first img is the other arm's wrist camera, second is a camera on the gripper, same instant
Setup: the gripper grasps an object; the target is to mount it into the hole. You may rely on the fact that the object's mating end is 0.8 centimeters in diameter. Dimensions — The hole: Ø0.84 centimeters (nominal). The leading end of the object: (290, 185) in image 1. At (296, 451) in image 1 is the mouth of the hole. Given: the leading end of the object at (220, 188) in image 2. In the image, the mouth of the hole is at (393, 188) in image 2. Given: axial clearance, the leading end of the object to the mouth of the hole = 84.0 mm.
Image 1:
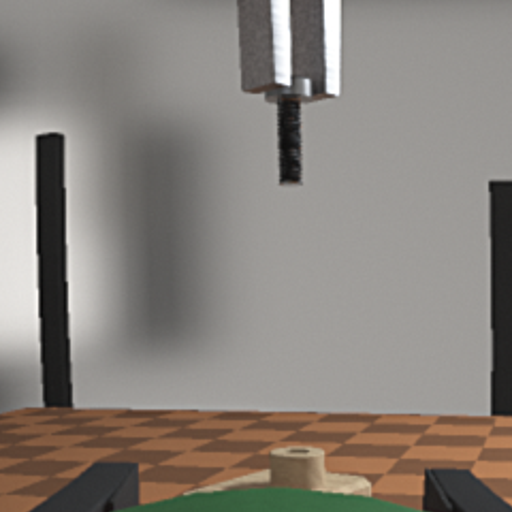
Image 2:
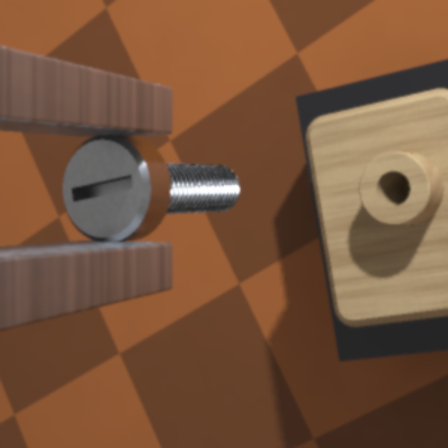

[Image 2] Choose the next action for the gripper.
It's lined up and straight, so guide it straight in.
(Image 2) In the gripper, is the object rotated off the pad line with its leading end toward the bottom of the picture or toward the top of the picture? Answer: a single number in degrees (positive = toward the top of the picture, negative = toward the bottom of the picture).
0
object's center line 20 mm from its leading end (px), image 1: (289, 122)
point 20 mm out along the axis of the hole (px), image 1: (295, 388)
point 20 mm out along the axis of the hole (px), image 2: (362, 188)
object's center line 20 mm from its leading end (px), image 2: (155, 188)
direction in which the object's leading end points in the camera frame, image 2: [0.50, 0.00, 0.86]
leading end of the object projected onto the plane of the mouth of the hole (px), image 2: (393, 188)
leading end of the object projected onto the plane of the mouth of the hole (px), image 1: (296, 451)
